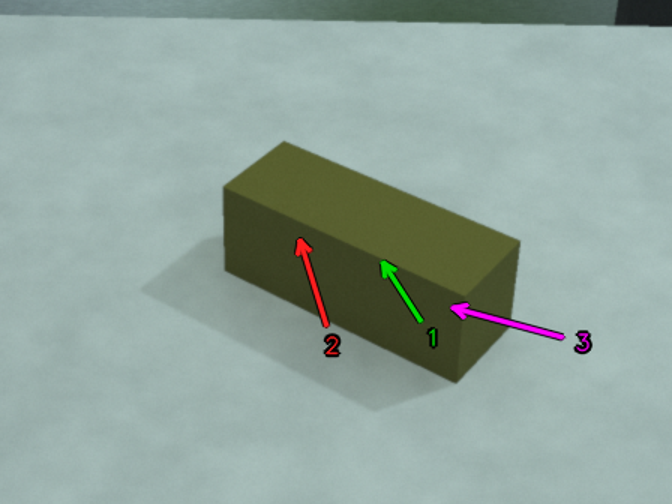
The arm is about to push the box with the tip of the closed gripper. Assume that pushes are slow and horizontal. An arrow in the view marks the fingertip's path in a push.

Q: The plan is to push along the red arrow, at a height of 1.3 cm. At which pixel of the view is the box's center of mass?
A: [365, 256]

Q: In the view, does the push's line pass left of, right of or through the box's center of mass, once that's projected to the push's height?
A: Left of it

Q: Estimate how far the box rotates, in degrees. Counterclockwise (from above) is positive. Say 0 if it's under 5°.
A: -26
